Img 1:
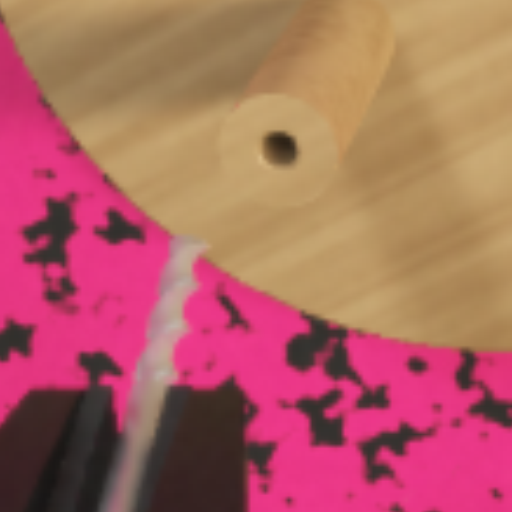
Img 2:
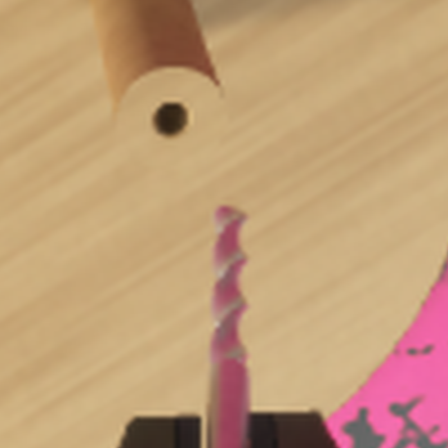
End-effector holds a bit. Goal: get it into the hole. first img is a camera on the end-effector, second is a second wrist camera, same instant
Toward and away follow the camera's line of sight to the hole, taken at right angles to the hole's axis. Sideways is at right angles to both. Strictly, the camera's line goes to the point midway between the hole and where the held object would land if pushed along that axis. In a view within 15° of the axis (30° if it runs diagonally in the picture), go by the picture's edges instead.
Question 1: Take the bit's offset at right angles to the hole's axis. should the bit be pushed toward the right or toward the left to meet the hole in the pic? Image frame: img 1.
toward the right

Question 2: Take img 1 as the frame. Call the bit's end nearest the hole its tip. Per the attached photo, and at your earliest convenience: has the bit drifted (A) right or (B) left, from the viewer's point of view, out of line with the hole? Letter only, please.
B

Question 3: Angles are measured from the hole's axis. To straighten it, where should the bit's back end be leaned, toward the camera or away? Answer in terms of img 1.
It should be leaned away from the camera.

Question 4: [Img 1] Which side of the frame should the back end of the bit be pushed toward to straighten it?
Left

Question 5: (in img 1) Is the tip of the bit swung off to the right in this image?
No.
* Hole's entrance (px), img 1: (278, 151)
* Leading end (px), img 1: (189, 243)
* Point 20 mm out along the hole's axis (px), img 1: (239, 219)
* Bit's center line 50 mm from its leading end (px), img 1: (129, 486)
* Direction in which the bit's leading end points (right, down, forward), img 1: [-0.04, -0.46, 0.89]
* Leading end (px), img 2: (231, 214)
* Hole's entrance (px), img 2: (172, 119)
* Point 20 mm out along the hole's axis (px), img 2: (191, 189)
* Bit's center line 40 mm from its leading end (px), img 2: (228, 407)
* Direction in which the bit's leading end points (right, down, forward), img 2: [0.02, -0.49, 0.87]
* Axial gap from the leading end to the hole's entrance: 26.9 mm
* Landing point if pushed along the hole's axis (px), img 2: (201, 117)
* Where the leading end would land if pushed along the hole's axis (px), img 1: (246, 149)
